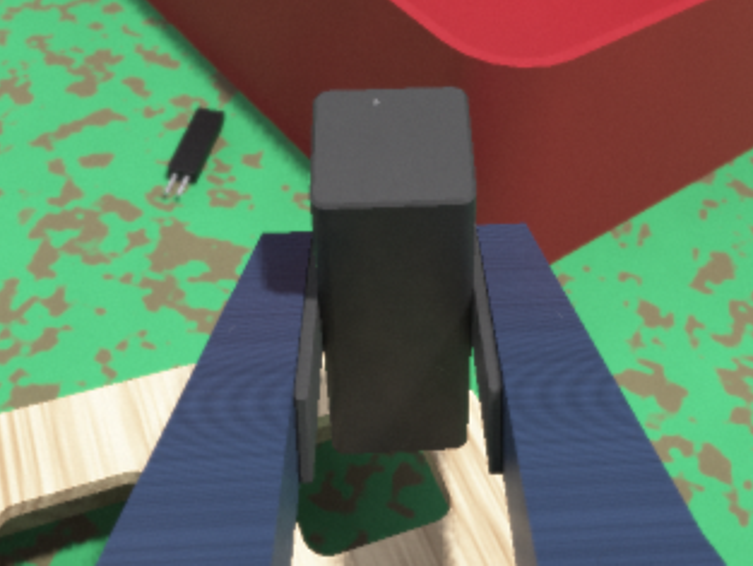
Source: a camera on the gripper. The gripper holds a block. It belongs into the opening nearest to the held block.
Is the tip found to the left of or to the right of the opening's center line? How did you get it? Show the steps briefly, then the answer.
Tip at [398, 392], opening at [359, 472]
Gap along the axis ≈ 13.0 mm
Pushed straight in, it lands at [391, 451]
Its miss has a component of 28.8 px right
Scale that way ≈ 6.9 px/mm
Offset = 28.8 / 6.9 = 4.2 mm
Final answer: Right
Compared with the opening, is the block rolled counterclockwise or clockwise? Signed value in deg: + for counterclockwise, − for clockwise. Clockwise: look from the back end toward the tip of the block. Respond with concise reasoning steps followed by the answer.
Across its tip, its midline runs from [336, 395] to [461, 390]
Matched to the opening, that would run from [339, 414] to [456, 371]
So it's rolled about 20° clockwise
Final answer: -20
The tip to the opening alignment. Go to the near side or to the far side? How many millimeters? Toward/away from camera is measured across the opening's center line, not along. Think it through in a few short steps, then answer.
Tip at [398, 392], opening at [359, 472]
Gap along the axis ≈ 13.0 mm
Pushed straight in, it lands at [391, 451]
Its miss has a component of 24.5 px to the far side
Scale that way ≈ 5.97 px/mm
Offset = 24.5 / 5.97 = 4.1 mm
Final answer: Near side, 4.1 mm
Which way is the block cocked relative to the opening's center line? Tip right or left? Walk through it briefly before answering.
Tip at [398, 392]
50 mm back along its center line: [391, 145]
If it were straight, that would be at [435, 114]
The difference has a component of 39.5 px left
At about 8.55 px/mm, that's 39.5 / 8.55 = 4.6 mm
Its back end leans asin(4.6 / 50) = 5° that way, so its tip points right
Final answer: Right
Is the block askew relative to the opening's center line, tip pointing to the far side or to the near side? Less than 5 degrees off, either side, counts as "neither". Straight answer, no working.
Far side
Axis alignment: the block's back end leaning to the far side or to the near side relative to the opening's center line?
Near side
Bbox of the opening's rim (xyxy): [263, 392, 459, 563]
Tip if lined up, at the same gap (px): [366, 413]
